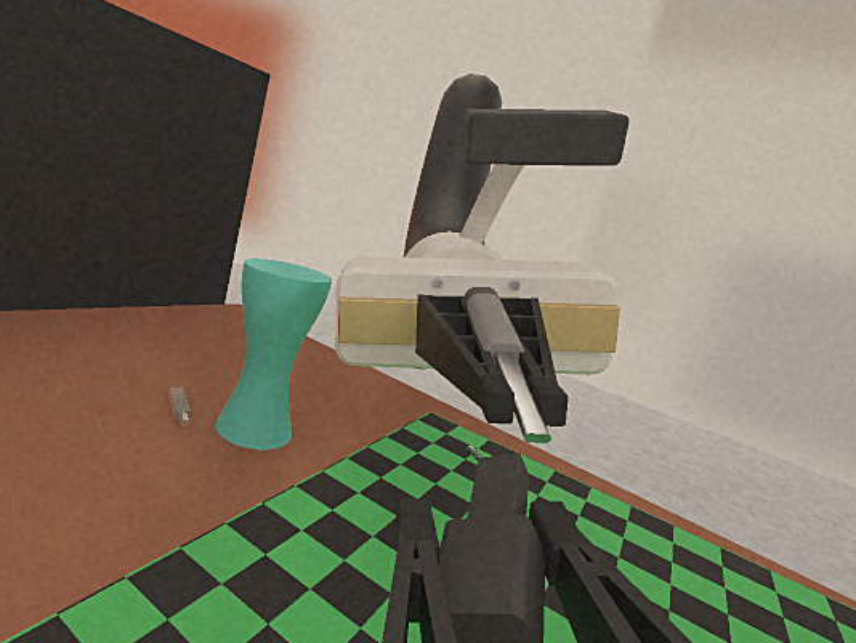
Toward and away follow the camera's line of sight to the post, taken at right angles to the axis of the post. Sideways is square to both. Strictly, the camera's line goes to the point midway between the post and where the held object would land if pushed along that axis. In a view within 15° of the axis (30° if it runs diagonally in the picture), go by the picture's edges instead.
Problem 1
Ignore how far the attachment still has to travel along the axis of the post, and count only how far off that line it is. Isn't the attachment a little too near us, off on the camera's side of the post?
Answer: No
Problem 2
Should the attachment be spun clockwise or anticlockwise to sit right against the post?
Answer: clockwise
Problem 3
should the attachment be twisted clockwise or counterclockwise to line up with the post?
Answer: clockwise
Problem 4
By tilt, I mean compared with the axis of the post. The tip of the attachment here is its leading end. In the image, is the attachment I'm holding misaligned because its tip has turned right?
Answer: Yes
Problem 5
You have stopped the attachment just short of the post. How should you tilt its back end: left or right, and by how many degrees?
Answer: Right, 15°
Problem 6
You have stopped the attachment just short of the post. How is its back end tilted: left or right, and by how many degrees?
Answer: Left, 15°
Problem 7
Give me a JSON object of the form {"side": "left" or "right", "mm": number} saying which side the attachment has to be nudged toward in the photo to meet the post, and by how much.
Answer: {"side": "right", "mm": 10}
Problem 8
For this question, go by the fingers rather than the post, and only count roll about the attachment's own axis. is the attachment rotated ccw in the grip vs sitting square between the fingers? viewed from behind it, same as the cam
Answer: yes
